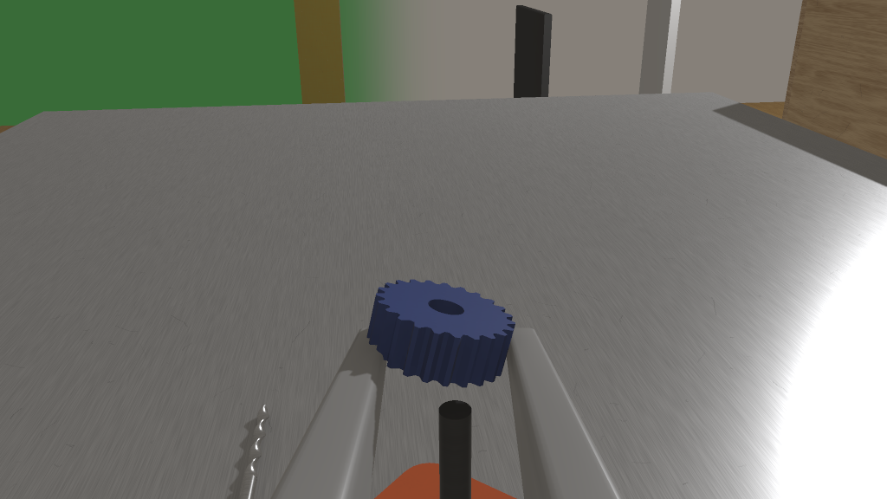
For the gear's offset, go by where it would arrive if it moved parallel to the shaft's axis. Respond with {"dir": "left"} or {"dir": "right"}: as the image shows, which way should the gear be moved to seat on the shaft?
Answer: {"dir": "right"}

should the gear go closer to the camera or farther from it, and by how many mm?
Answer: closer to the camera, 8.0 mm

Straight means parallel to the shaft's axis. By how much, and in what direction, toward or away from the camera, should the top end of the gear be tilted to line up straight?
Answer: 6° toward the camera

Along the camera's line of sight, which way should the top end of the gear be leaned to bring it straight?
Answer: Toward the camera

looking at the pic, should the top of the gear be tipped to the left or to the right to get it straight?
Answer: left

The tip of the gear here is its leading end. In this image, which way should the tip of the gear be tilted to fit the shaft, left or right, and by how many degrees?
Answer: Right, 13 degrees

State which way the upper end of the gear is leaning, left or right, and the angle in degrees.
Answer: Right, 13 degrees
